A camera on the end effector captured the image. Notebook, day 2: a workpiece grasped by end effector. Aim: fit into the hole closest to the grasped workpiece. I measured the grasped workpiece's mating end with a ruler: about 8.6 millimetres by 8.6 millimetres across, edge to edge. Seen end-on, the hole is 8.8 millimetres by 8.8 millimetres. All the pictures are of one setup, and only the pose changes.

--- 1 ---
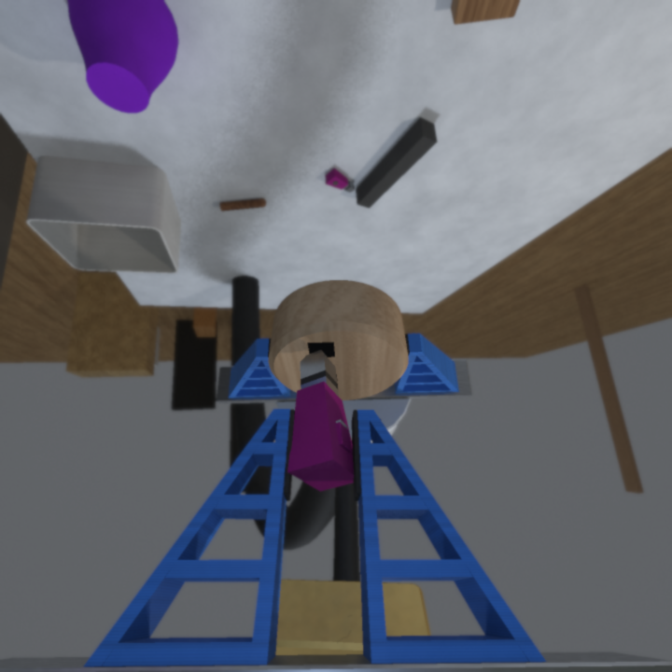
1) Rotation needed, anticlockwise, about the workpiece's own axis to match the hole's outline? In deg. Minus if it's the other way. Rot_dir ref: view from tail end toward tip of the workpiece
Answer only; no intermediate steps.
-23
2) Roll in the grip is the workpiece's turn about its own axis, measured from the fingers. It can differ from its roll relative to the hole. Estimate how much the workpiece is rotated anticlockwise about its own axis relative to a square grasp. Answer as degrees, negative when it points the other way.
28
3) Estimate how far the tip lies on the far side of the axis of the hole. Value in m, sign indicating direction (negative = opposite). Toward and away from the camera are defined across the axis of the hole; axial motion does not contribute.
0.000
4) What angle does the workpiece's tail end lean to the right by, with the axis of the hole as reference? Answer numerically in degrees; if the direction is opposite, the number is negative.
5
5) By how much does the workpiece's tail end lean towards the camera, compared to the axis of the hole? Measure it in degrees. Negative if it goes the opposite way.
4
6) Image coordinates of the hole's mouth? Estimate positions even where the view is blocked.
(321, 350)

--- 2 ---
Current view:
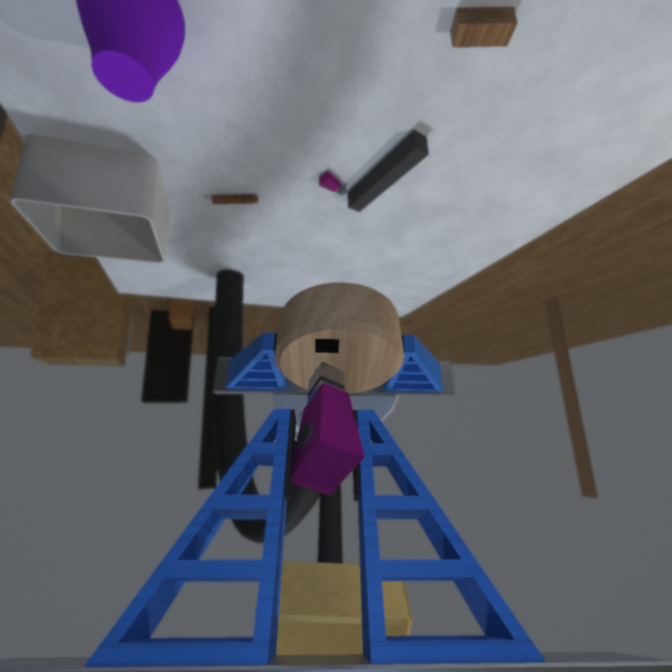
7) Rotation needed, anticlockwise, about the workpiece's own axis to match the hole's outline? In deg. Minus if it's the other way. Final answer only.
28
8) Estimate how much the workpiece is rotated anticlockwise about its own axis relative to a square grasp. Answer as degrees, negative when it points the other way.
-28
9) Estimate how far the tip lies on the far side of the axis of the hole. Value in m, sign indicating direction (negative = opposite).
-0.002
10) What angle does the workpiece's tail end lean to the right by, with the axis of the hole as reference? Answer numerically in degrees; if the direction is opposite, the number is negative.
0
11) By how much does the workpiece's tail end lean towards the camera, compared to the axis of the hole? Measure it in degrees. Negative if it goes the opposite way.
19
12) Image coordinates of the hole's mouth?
(327, 346)

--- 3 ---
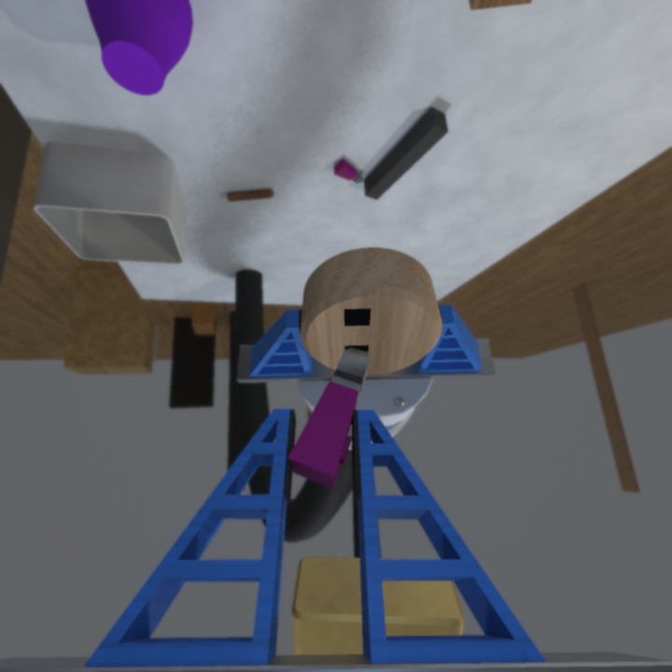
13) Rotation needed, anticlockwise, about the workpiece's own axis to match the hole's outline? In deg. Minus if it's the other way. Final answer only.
4
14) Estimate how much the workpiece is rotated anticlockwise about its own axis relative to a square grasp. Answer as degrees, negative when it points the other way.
1
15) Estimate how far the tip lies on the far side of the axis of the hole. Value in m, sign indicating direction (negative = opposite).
0.004
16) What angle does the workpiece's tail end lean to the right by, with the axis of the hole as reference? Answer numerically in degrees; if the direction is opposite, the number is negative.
-21
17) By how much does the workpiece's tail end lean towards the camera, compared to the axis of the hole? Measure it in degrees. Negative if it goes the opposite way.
-3
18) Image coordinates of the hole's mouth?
(357, 317)

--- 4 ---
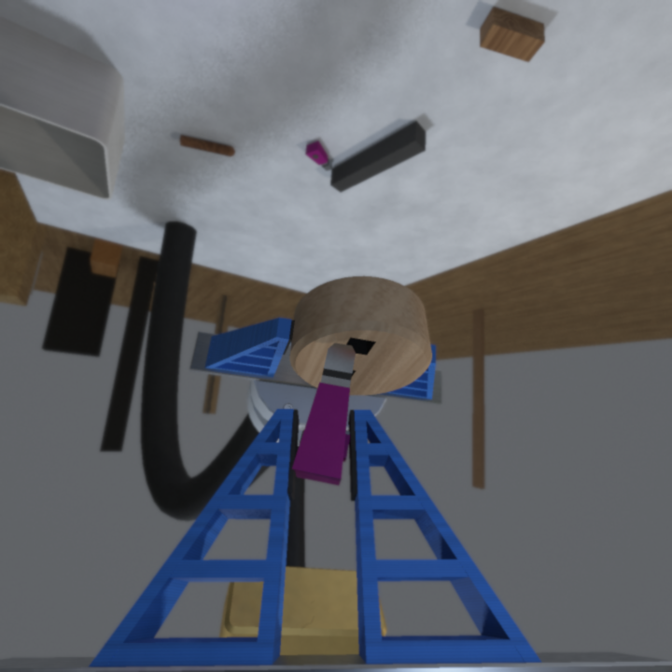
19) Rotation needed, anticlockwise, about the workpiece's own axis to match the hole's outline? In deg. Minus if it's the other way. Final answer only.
-14
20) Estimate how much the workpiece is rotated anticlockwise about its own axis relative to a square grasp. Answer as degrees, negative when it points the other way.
1
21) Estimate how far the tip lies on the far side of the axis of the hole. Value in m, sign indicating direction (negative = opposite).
-0.003
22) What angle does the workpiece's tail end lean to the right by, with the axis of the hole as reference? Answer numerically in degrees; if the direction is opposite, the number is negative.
-10
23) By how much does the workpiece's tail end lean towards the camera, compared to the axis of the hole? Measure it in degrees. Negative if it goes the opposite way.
-5
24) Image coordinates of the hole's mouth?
(358, 346)

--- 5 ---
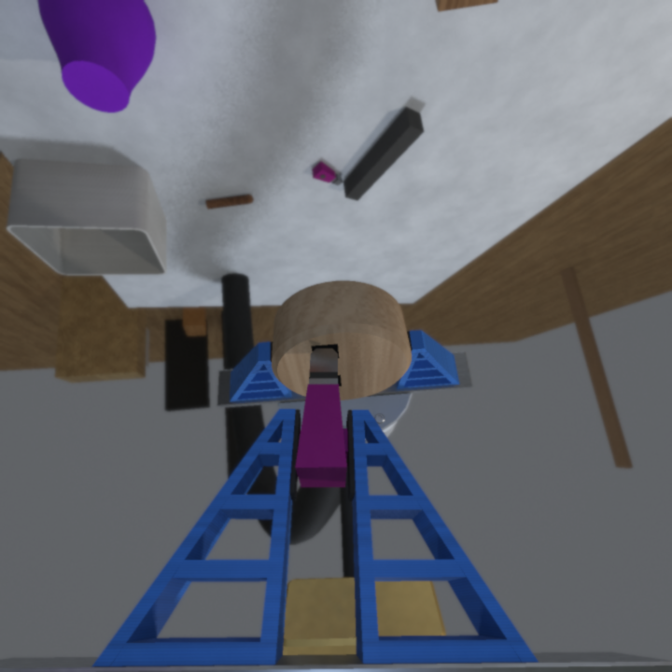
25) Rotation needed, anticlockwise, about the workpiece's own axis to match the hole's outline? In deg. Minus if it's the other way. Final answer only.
3
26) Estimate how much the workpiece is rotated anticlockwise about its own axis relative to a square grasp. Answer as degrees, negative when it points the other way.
2
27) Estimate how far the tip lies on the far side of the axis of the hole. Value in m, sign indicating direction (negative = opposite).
-0.002
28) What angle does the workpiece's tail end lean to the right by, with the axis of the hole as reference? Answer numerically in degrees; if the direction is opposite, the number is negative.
-3
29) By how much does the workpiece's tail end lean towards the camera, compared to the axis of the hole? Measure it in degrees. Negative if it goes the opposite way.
1
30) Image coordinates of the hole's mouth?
(325, 352)

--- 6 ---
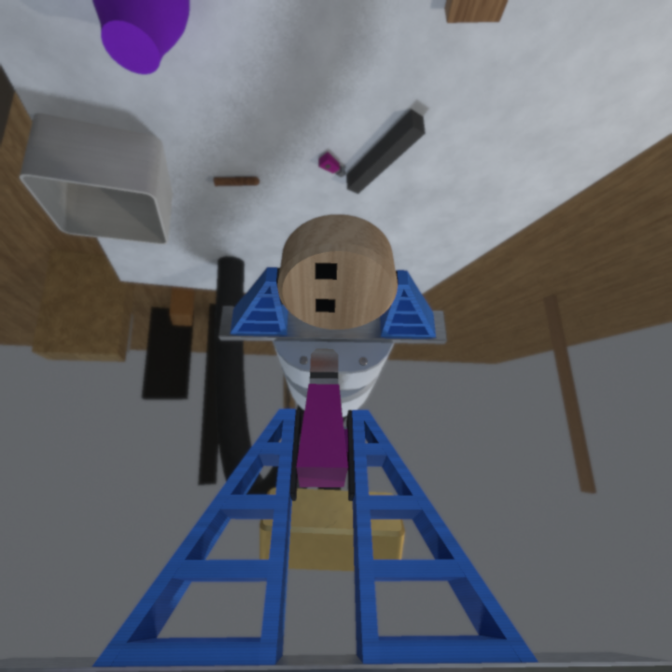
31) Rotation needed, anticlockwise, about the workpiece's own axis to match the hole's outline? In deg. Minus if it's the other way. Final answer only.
0
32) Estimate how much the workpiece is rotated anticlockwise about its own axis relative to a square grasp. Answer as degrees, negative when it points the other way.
0
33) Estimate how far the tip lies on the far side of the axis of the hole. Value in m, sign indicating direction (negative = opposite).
0.000
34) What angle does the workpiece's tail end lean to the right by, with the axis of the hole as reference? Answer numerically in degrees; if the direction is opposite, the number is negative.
0
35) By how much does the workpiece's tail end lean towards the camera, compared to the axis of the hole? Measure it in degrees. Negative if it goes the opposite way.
0
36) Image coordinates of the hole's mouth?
(326, 271)

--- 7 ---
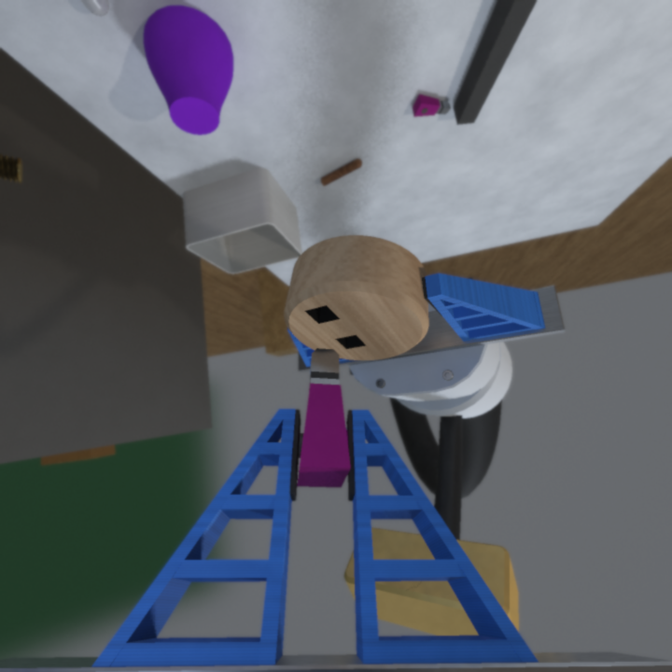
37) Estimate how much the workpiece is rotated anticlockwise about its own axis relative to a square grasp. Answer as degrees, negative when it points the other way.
-5
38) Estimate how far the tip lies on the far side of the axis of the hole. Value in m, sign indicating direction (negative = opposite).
0.004
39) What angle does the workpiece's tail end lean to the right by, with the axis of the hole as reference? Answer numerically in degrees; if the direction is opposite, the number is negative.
5
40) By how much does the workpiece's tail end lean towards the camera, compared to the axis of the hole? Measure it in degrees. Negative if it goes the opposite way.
9
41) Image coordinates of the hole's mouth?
(322, 315)
